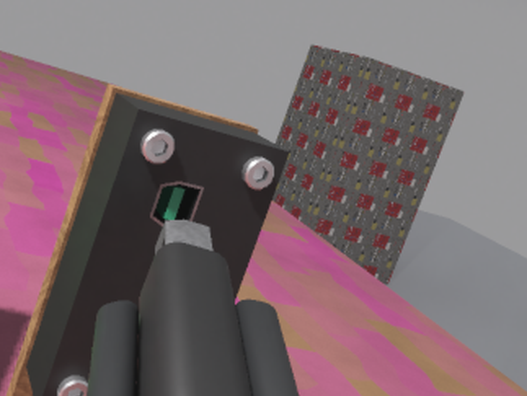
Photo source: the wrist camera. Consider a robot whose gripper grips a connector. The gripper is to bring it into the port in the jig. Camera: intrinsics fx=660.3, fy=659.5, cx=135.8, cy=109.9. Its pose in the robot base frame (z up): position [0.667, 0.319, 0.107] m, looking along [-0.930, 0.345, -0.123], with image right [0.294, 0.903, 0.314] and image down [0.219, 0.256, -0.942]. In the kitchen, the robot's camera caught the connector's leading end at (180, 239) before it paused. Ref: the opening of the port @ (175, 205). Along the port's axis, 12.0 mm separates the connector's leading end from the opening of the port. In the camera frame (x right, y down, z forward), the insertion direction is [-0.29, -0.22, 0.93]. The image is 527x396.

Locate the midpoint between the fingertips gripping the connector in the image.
(185, 315)
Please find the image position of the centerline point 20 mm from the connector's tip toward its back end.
(185, 316)
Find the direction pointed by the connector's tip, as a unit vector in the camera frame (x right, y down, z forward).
[0.03, -0.35, 0.94]
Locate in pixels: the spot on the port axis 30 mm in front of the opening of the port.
(248, 278)
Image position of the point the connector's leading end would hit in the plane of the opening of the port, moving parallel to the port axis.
(157, 213)
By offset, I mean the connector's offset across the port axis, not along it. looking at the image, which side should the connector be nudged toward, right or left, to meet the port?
right
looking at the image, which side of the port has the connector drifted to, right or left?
left
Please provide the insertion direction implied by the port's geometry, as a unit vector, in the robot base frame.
[-1.00, 0.00, 0.00]
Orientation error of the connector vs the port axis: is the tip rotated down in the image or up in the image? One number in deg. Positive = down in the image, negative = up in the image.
-7
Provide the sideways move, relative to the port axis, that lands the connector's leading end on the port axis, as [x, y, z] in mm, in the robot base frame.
[0.0, 3.0, 2.3]
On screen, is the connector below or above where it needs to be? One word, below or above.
below
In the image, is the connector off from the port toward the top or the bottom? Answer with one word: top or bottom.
bottom
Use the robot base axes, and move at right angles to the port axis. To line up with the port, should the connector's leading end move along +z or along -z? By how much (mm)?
2.3 mm +z
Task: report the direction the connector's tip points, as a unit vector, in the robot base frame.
[-0.94, 0.26, 0.22]
